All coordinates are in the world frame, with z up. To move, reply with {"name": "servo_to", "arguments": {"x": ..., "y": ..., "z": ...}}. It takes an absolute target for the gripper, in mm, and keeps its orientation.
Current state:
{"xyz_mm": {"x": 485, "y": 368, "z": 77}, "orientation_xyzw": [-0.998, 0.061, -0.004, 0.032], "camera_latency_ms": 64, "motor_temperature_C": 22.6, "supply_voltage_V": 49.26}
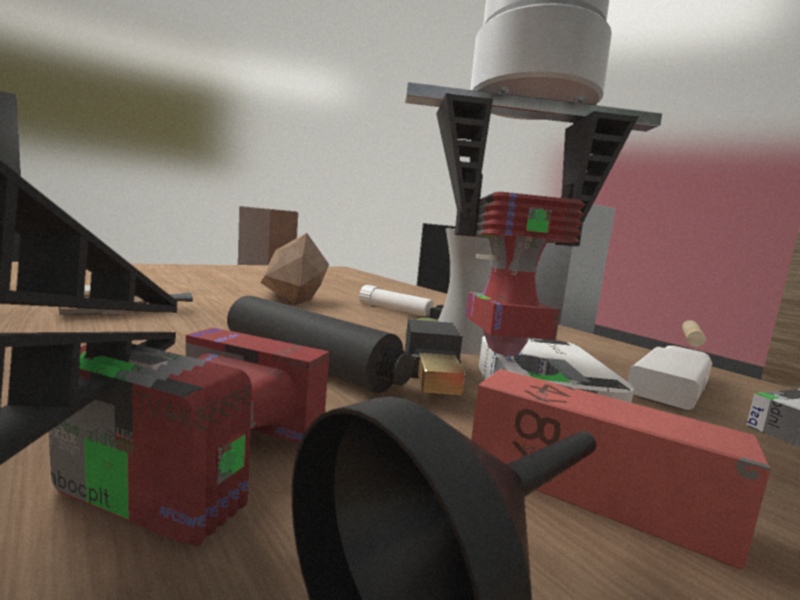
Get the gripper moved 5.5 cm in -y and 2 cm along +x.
{"name": "servo_to", "arguments": {"x": 505, "y": 313, "z": 77}}
